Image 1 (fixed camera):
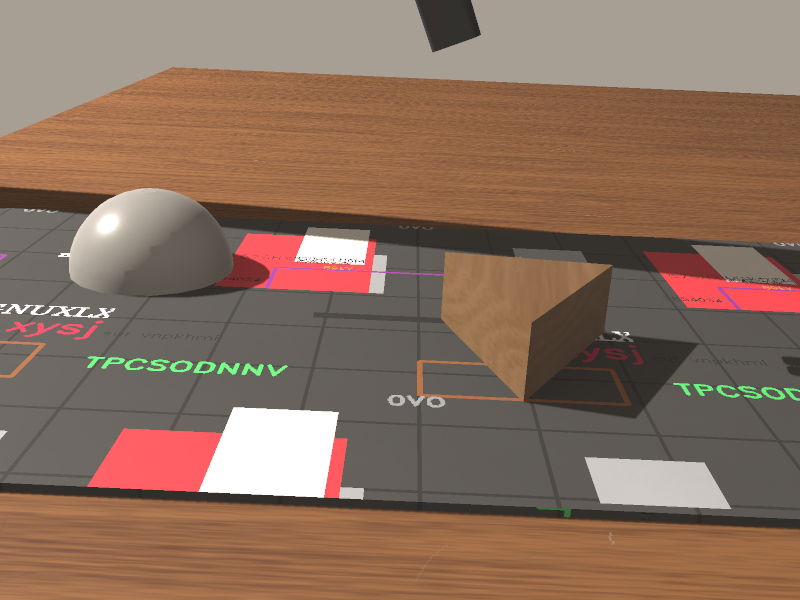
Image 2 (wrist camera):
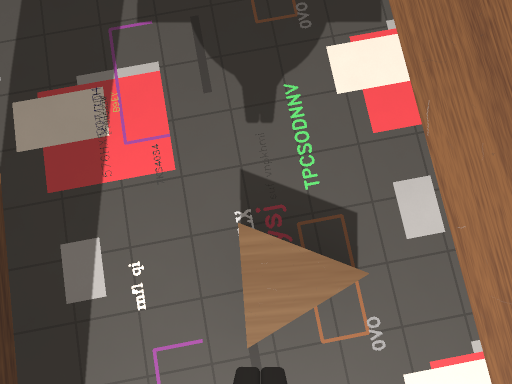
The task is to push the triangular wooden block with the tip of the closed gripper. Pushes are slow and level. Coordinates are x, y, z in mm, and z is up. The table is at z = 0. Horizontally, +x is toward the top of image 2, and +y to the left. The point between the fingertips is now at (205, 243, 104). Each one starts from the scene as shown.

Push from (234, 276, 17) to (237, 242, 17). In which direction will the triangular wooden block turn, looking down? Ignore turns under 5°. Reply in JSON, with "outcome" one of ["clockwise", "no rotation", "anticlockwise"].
{"outcome": "no rotation"}

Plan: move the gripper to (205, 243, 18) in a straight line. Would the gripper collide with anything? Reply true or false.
true

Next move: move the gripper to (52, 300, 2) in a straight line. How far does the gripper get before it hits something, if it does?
About 136 mm
